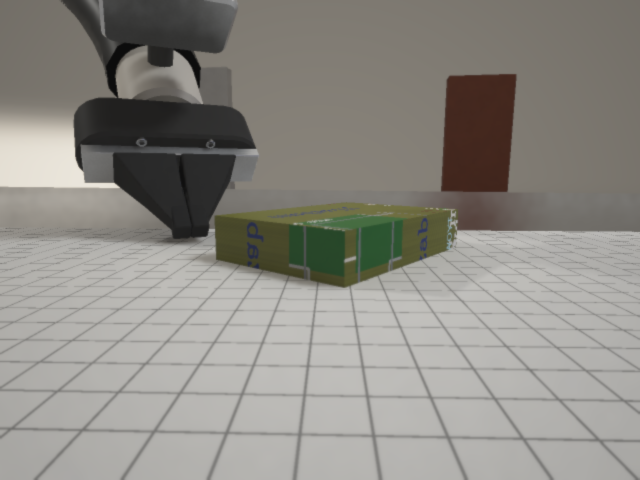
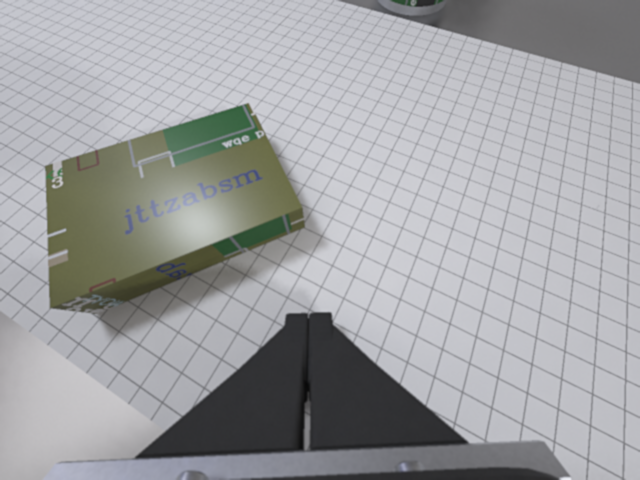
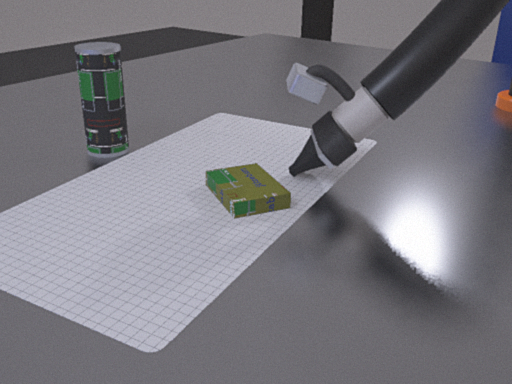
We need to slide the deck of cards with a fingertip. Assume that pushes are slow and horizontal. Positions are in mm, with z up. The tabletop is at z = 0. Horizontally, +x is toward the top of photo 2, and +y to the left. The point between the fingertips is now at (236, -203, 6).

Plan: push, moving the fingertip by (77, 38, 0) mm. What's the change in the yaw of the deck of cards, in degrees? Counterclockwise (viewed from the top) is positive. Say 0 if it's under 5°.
44

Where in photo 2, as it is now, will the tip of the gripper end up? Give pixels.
(234, 155)

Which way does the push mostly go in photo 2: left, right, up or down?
up

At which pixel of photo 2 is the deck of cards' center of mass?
(180, 197)
